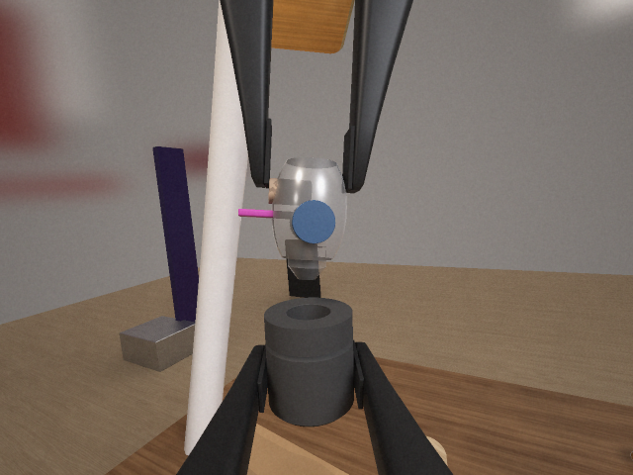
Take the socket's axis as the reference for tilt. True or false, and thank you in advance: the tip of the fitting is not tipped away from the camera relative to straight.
True
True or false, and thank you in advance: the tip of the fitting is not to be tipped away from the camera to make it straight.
False
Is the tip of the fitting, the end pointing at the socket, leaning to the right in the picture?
No
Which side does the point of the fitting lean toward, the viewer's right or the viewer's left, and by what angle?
The viewer's left, 5°
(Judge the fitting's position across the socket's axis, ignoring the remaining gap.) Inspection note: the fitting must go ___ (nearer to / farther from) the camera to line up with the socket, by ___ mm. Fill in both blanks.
Nearer to, 3.2 mm
